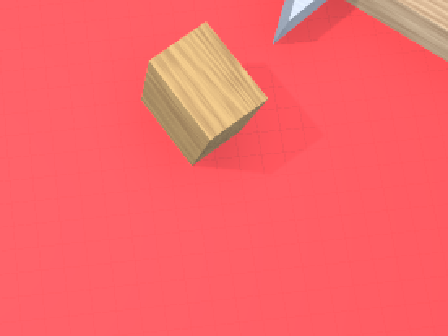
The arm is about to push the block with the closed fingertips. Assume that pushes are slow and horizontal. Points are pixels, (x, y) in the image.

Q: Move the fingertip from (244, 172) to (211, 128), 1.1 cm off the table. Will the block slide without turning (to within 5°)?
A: Yes
